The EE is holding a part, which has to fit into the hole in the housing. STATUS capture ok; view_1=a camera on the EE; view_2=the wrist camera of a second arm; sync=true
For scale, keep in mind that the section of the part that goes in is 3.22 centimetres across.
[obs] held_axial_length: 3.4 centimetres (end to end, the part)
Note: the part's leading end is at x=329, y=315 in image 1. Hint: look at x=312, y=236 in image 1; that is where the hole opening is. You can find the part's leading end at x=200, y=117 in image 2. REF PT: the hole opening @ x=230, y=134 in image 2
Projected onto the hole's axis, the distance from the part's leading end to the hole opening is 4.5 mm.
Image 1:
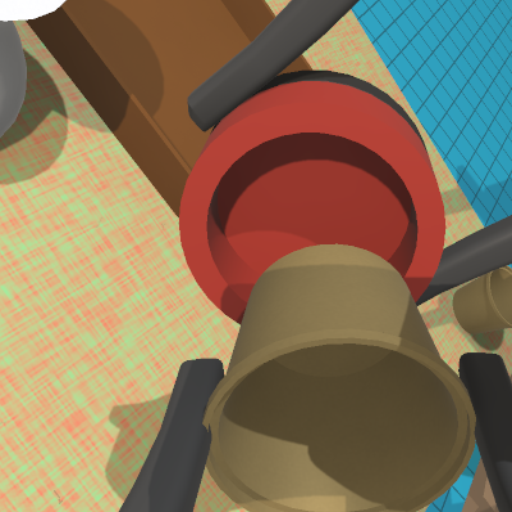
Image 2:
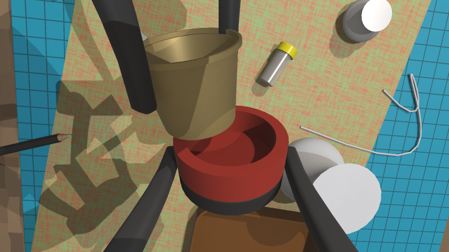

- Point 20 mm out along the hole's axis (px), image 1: x=308, y=290
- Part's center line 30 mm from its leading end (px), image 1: x=338, y=428
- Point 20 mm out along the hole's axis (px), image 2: x=230, y=93
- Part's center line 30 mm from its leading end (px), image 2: x=186, y=52
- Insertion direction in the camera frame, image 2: [0.02, 0.81, 0.59]
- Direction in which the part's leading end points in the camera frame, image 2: [0.11, 0.81, 0.58]
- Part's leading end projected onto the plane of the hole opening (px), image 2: x=200, y=125
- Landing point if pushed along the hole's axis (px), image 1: x=330, y=303

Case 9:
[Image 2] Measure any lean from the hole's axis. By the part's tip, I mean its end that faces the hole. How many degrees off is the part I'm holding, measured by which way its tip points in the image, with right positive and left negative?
5°

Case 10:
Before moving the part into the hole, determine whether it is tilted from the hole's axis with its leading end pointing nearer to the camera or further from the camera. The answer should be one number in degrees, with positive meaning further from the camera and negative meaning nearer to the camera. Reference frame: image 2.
0

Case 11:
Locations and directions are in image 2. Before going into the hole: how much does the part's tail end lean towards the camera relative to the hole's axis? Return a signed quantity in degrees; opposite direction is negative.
0

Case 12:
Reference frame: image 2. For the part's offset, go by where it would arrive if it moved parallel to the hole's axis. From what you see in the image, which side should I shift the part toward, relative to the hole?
The right

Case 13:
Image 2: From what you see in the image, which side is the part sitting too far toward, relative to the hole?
The left

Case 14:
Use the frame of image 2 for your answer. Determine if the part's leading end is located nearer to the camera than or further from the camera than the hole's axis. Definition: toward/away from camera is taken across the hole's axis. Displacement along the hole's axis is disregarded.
Further

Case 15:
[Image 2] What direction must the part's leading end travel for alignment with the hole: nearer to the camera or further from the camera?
Nearer
